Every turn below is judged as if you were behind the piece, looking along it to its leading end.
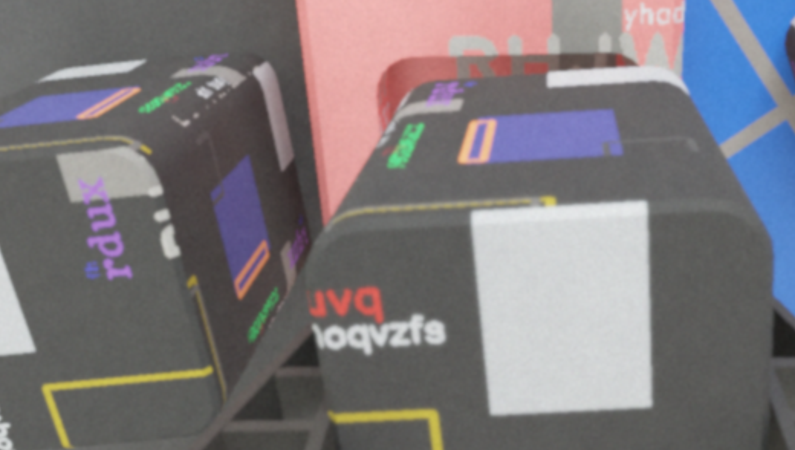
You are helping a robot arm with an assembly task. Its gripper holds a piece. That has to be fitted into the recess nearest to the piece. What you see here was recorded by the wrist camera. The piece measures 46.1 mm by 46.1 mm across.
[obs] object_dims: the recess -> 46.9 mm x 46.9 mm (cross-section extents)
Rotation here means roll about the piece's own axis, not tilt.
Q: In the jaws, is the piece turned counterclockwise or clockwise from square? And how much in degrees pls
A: counterclockwise, 2°
